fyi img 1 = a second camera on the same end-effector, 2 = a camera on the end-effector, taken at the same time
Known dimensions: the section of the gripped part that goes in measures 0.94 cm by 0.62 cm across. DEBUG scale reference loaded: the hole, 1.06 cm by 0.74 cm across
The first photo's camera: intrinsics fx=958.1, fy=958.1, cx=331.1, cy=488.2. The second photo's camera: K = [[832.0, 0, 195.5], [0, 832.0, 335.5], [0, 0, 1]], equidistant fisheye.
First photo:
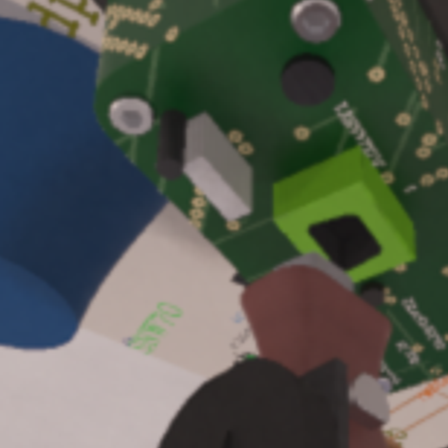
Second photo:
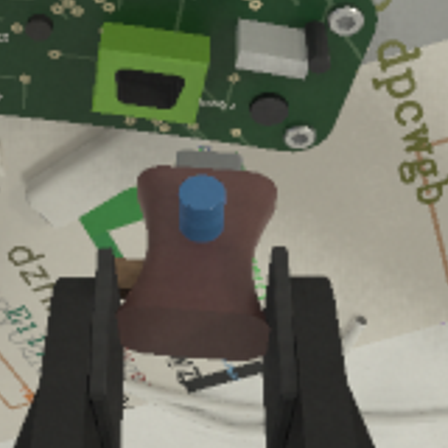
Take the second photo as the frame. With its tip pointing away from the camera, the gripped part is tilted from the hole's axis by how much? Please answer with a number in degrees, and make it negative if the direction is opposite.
0.5
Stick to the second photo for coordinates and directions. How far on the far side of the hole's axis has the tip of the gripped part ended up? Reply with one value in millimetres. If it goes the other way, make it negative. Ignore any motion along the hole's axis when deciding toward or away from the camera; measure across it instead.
2
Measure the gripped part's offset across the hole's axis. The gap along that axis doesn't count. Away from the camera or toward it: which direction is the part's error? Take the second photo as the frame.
Away from the camera.
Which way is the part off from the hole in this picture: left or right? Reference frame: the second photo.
right
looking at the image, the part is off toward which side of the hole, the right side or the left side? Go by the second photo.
the right side
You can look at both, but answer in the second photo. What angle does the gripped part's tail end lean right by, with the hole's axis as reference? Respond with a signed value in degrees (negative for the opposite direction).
-3.8
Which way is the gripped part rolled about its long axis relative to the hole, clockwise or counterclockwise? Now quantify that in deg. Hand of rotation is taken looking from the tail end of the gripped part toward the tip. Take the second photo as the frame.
10.1° counterclockwise
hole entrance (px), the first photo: [346, 241]
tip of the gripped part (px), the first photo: [315, 275]
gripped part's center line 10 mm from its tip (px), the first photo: [319, 345]
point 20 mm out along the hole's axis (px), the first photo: [351, 362]
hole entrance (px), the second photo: [148, 89]
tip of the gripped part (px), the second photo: [209, 165]
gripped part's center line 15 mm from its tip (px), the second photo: [200, 248]
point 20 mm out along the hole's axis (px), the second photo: [139, 188]
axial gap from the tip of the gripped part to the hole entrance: 14 mm
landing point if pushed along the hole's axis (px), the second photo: [210, 101]
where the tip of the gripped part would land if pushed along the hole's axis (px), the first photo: [313, 193]
